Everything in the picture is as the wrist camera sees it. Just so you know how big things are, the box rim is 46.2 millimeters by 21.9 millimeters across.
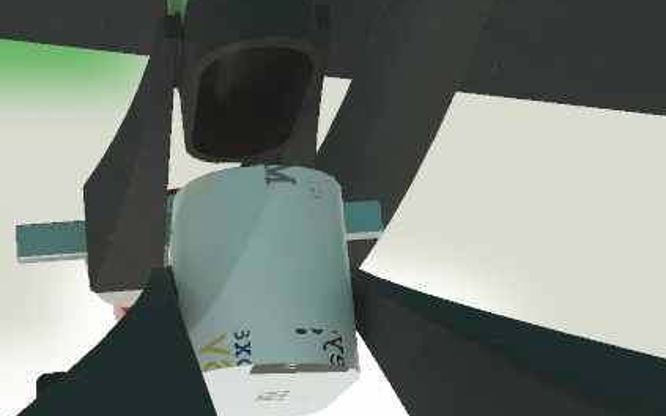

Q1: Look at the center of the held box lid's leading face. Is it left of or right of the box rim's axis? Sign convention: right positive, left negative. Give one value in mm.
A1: -2.8
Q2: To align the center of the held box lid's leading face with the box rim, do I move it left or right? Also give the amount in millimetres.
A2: 2.8 mm right
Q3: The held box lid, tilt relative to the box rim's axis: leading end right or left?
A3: Right
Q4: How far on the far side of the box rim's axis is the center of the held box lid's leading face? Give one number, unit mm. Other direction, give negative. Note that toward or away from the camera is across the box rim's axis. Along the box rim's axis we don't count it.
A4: 10.2
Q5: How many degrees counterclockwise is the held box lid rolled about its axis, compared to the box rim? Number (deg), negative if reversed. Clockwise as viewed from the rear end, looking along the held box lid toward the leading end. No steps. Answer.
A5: 0
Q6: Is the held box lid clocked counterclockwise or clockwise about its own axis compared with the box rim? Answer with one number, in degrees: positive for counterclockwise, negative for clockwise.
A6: 0
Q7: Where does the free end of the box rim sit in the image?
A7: (248, 108)
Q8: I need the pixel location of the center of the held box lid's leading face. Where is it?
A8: (247, 224)
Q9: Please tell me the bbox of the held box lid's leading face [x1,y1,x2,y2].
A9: [169, 163, 340, 269]
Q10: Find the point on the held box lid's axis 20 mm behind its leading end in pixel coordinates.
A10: (254, 328)
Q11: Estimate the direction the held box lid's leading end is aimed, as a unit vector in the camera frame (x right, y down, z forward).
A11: [-0.02, -0.95, 0.32]
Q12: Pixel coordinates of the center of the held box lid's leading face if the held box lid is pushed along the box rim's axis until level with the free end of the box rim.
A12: (236, 135)
